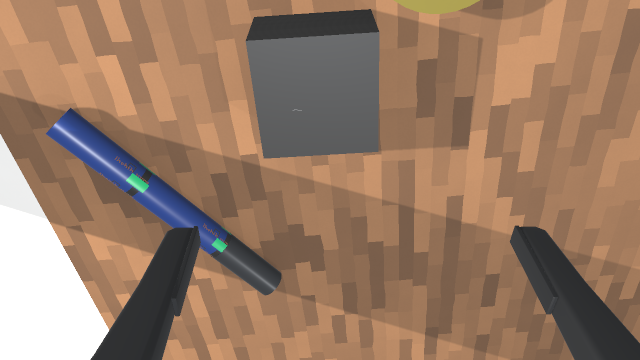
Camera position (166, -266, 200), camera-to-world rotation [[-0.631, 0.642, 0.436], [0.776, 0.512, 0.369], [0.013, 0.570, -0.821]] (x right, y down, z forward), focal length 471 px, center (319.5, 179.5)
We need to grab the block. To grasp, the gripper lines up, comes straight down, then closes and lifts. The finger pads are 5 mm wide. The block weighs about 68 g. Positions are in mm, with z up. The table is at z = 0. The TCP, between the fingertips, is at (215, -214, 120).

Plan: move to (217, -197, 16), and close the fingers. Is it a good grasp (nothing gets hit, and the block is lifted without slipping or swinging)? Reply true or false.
false

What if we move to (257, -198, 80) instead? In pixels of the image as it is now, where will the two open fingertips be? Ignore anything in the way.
(197, 252) and (402, 251)
